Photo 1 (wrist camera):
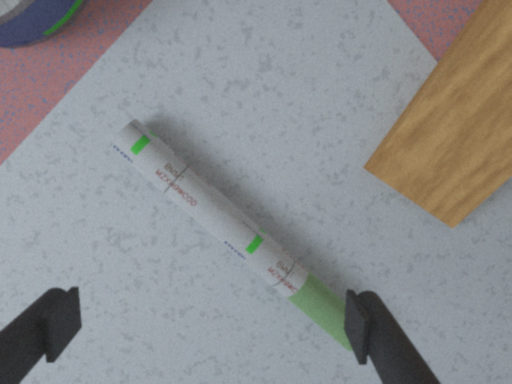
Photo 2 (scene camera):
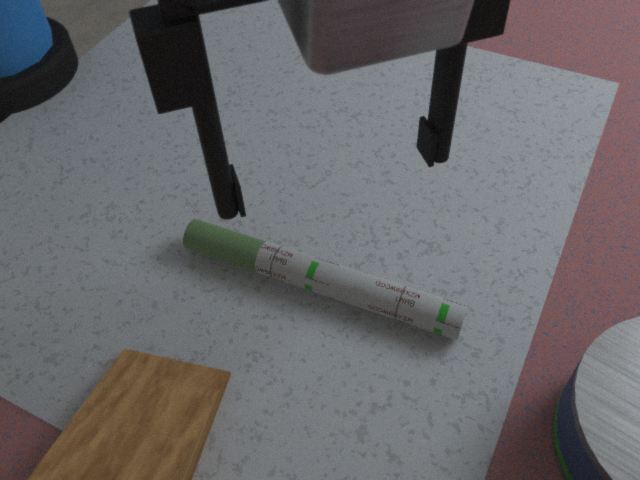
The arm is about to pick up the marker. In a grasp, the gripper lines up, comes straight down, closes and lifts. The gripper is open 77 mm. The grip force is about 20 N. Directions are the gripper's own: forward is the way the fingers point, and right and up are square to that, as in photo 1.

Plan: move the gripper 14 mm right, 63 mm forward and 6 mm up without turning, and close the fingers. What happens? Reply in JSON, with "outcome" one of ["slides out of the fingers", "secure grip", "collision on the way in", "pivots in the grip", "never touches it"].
{"outcome": "secure grip"}
